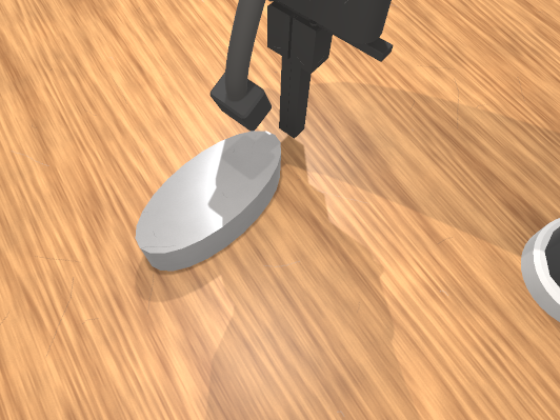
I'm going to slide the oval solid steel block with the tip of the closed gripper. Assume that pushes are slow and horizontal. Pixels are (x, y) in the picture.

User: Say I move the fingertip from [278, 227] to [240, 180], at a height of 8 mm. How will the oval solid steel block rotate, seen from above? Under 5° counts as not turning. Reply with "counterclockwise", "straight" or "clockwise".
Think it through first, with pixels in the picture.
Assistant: In the picture, it goes mostly up.
The center of mass is at [214, 199]. Projected to the push's height, it's at [215, 205].
The push's line passes right of the center of mass.
Pushing up, right of the center of mass, turns it counterclockwise.
Answer: counterclockwise
